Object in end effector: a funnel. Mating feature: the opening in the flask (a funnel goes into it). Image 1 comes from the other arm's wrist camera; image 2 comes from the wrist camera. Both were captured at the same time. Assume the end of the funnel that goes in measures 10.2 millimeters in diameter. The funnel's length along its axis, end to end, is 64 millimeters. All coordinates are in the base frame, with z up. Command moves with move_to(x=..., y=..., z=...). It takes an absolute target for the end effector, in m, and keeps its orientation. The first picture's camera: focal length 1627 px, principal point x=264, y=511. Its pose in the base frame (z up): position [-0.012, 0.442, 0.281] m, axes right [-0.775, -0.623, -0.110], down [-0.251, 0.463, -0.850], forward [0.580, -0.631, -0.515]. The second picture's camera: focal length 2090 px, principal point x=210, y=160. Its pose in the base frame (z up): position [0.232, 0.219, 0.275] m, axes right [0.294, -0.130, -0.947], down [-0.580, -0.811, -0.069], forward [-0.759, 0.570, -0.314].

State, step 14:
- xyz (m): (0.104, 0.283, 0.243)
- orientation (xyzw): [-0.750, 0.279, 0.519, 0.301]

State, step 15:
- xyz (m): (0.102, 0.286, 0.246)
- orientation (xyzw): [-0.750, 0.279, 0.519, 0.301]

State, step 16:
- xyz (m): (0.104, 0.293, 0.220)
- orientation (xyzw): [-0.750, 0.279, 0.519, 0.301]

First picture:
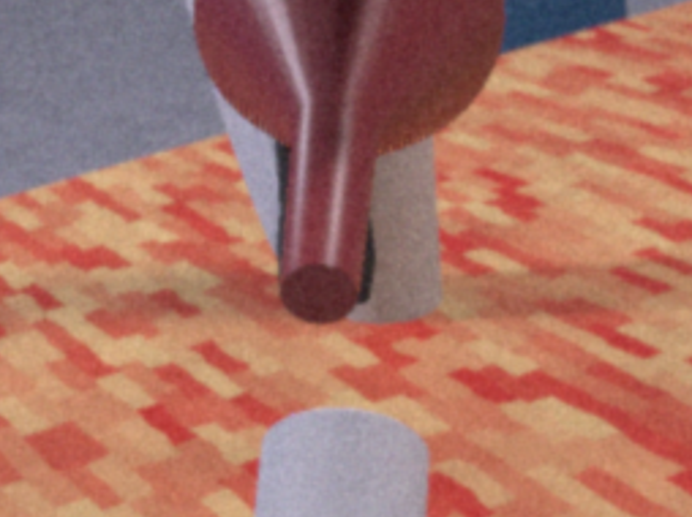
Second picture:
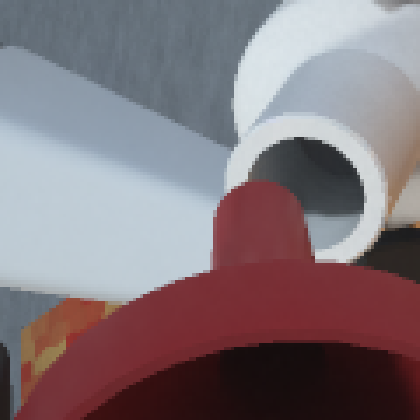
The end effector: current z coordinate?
0.220 m
